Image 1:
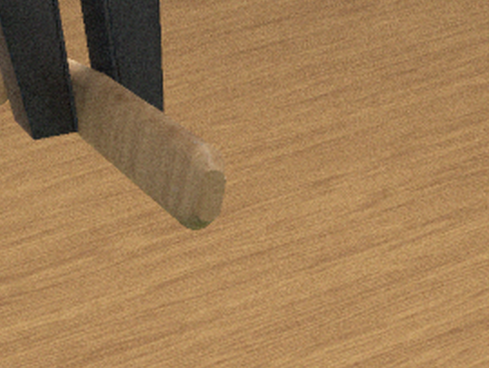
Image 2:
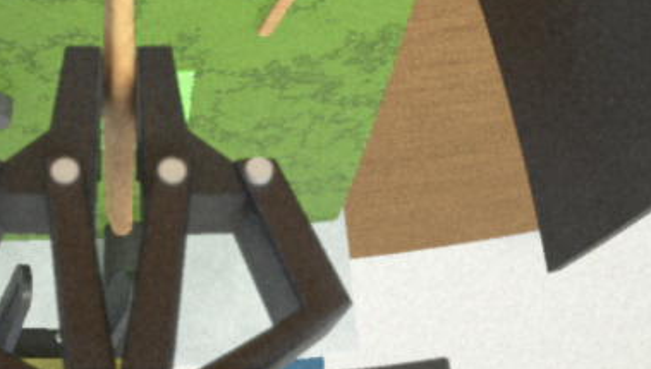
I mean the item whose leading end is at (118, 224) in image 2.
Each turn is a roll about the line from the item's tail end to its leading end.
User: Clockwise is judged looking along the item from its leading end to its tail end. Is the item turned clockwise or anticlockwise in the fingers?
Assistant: Clockwise
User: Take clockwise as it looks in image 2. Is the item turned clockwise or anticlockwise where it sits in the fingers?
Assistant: Anticlockwise
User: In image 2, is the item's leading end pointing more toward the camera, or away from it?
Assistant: Away
